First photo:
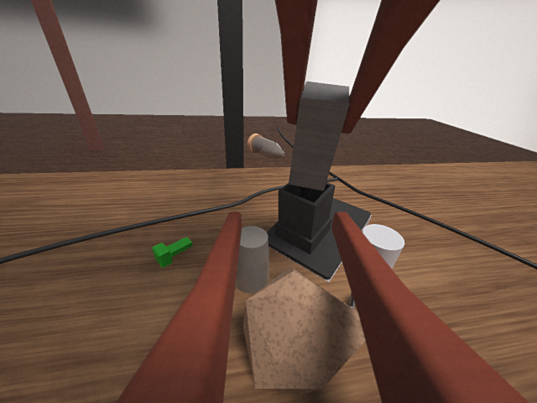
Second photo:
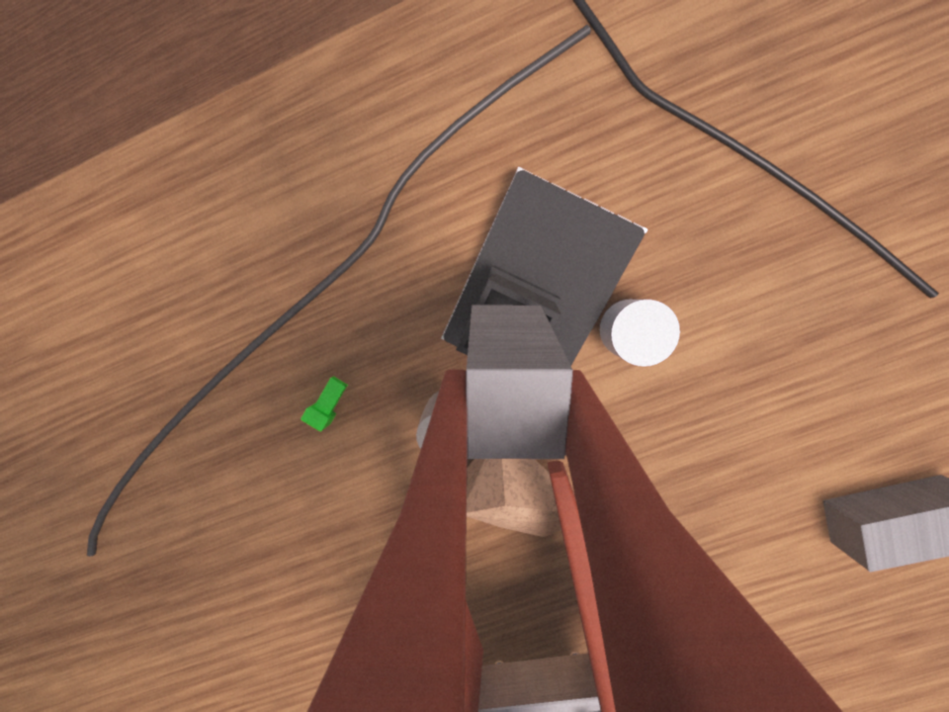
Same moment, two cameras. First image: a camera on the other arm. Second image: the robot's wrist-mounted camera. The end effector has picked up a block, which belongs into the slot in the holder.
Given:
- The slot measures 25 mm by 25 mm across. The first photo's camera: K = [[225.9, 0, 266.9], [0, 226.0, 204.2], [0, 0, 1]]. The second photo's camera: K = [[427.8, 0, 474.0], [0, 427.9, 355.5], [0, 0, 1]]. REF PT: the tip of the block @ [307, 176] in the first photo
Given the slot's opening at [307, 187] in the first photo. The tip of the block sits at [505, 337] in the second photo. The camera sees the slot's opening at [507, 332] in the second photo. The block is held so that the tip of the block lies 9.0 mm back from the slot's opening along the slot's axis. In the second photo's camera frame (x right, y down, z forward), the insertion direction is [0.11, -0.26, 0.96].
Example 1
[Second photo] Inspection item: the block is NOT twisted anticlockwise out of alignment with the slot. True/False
False
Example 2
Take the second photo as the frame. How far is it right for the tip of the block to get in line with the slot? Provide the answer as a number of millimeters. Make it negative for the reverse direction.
0.3
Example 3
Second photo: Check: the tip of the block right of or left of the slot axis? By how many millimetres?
0.3 mm left
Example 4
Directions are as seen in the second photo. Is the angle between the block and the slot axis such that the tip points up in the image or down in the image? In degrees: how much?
6 deg up
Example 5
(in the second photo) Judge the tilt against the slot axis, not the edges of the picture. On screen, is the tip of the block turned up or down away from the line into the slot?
up
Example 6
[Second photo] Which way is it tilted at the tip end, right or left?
left
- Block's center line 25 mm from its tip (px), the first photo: [314, 145]
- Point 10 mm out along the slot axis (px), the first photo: [308, 175]
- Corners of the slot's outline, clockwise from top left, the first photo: [283, 189], [301, 174], [330, 185], [313, 202]
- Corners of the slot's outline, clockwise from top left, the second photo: [491, 288], [552, 317], [522, 375], [463, 347]
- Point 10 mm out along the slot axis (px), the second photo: [506, 338]
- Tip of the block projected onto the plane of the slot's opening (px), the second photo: [506, 332]
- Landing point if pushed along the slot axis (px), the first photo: [306, 187]
